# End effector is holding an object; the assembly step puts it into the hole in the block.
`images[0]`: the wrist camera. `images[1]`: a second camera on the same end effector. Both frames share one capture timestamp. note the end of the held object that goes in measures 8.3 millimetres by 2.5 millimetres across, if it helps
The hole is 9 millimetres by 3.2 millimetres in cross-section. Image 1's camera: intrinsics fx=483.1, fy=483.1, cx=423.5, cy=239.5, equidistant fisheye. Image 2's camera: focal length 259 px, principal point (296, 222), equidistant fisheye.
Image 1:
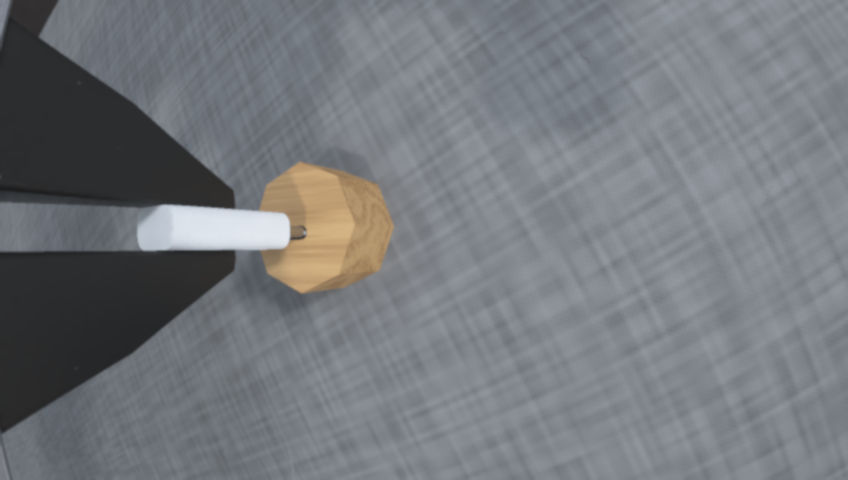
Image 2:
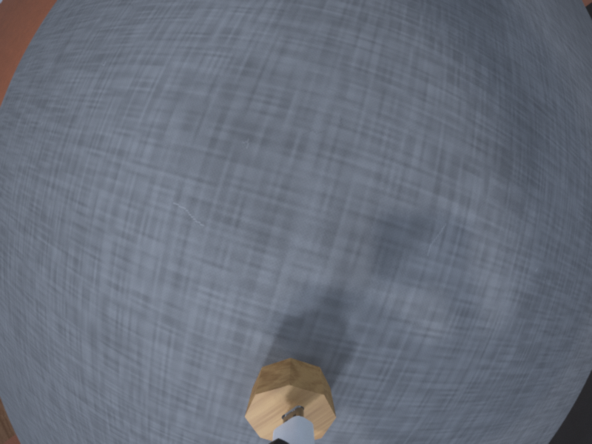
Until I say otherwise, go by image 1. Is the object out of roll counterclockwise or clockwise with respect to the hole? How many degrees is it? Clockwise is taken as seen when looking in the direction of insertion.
0°
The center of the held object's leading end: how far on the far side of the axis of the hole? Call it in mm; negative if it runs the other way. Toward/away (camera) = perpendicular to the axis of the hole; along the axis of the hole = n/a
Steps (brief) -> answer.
Image 1: leading end at (291, 232), hole at (291, 233)
Image 2: leading end at (293, 413), hole at (292, 413)
Let g be the gap along the axis, d the offset away from image 1's camera, and s the offset downward in image 1
s ≈ -0.2 mm
In image 1 it looks 0.2 mm out along the axis: 0.65 g + 0.76 d = 0.2
In image 2 it looks 0.2 mm out along the axis: 0.68 g - 0.51 d - 0.53 s = 0.2
Solving: g = 0.2 mm, d = 0.1 mm
Answer: 0.1
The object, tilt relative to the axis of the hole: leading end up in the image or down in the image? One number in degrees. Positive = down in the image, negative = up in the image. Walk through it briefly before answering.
Leading end at (291, 232)
30 mm back along its center line: (187, 229)
If it were straight, that would be at (187, 229)
The difference has a component of 0.2 px up in the image
At about 5.43 px/mm, that's 0.2 / 5.43 = 0.0 mm
Its tail end leans asin(0.0 / 30) = 0° that way
Answer: 0
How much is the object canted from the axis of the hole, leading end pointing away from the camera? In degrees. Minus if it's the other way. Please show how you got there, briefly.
If it were straight, the object would be seen about 41° from end-on
It's seen about 41° from end-on
Its tail end leans 41 - 41 = 0°
Answer: 0
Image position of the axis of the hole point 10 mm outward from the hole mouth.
(262, 232)
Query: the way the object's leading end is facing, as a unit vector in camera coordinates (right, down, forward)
[0.43, 0.01, 0.90]
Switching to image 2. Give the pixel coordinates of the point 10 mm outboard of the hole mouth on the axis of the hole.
(292, 434)
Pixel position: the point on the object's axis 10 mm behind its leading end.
(293, 434)
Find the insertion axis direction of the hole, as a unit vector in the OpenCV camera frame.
[0.01, 0.00, 1.00]
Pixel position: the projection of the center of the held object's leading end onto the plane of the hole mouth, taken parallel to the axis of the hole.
(293, 413)
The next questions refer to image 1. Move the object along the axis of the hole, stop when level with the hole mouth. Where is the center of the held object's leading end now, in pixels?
(291, 232)
